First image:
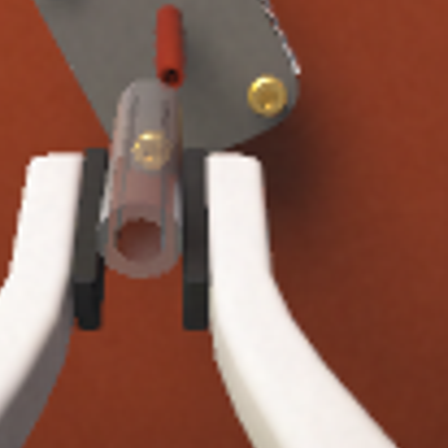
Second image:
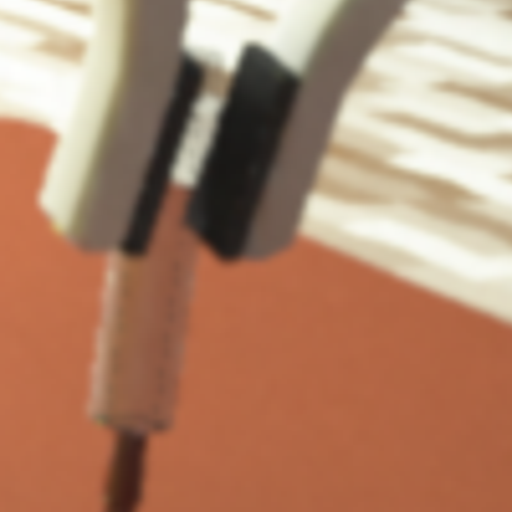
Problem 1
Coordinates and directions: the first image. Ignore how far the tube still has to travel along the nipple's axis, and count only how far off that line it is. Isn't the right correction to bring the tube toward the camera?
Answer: Yes
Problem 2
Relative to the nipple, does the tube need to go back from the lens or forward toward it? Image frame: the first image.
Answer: Forward toward the lens, 3.6 mm.
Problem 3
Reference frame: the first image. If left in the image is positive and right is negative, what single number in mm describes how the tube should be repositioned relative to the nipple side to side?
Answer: -2.6 mm
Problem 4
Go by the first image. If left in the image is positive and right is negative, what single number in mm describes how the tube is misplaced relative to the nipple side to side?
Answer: +2.6 mm
